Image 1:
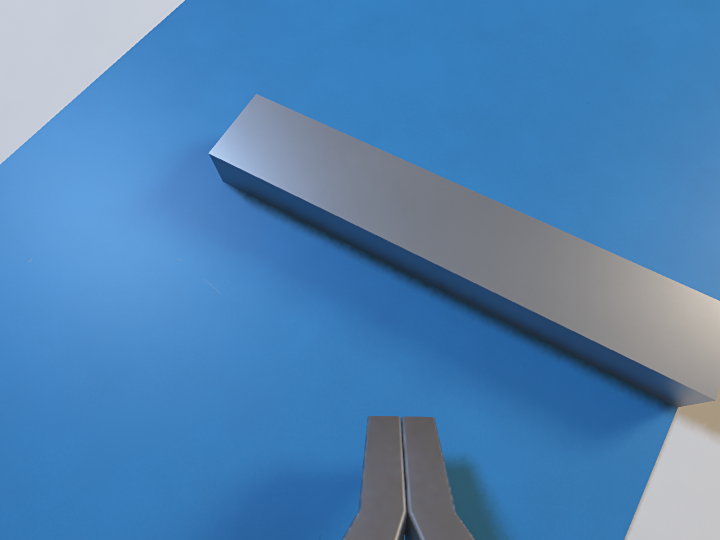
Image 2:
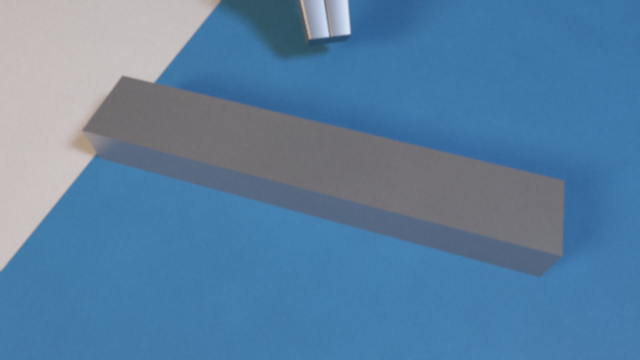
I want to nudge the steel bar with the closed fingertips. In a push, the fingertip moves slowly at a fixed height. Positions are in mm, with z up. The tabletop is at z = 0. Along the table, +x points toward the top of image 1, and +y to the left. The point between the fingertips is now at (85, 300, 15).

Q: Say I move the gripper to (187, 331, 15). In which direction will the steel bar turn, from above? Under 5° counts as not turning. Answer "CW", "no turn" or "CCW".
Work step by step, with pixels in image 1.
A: The push goes from (400, 432) to (308, 148).
In image 1, it goes mostly up.
The center of mass is at (449, 237). Projected to the push's height, it's at (451, 231).
The push's line passes left of the center of mass.
Pushing up, left of the center of mass, turns it clockwise.
Answer: CW

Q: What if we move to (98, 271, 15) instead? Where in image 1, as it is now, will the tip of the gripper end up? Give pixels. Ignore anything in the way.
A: (491, 387)

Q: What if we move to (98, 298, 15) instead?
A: (406, 387)

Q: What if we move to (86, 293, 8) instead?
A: (421, 428)
